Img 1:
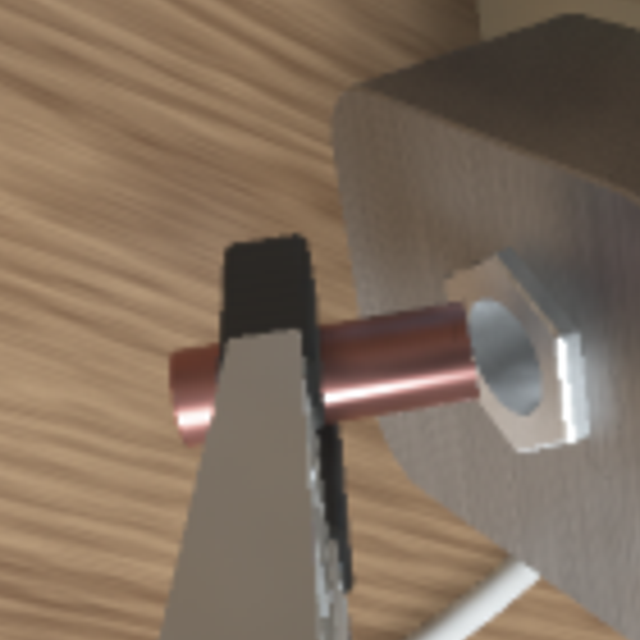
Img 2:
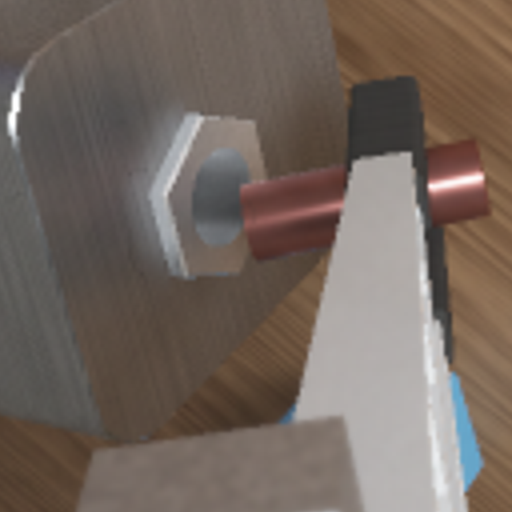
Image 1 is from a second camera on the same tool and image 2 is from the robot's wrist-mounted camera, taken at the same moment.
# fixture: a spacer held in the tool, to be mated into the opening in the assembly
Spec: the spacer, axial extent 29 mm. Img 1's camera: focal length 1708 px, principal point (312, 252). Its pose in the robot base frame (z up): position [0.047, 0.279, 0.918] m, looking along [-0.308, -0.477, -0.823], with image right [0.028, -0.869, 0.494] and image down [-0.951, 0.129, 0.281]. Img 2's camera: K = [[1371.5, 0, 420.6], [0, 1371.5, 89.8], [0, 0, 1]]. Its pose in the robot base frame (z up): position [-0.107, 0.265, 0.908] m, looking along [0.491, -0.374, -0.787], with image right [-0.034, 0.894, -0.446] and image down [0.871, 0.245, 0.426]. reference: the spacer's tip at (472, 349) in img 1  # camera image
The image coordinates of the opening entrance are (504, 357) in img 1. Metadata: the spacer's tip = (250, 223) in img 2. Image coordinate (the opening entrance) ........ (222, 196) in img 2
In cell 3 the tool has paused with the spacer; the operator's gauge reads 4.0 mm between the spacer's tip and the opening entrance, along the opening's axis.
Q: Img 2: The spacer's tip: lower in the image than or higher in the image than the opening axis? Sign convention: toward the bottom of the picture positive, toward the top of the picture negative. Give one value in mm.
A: 2.7
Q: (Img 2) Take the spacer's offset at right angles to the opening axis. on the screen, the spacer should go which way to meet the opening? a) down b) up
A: b
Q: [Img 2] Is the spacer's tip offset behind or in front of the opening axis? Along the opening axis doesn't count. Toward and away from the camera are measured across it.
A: Behind
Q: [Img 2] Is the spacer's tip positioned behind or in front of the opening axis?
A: Behind
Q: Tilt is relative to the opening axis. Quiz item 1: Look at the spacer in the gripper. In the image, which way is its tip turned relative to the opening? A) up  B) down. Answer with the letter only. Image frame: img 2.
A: B
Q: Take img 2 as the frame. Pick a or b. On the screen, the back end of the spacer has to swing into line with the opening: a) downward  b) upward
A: a
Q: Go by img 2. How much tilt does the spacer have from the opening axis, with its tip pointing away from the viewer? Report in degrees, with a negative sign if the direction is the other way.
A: -25
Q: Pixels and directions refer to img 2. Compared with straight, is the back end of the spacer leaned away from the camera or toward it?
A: Away from the camera
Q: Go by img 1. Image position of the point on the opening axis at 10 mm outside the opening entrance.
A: (418, 394)
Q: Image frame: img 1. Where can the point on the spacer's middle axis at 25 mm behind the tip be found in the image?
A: (215, 392)
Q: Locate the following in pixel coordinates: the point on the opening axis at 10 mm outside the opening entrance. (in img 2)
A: (291, 204)
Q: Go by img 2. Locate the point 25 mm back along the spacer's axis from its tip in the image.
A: (455, 182)
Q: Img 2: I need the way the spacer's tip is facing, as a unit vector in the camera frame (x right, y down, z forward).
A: [-0.98, 0.20, 0.02]
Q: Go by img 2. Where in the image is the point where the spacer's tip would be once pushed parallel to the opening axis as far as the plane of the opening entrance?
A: (223, 219)
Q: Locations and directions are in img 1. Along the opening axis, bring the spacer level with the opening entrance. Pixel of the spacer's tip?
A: (506, 335)
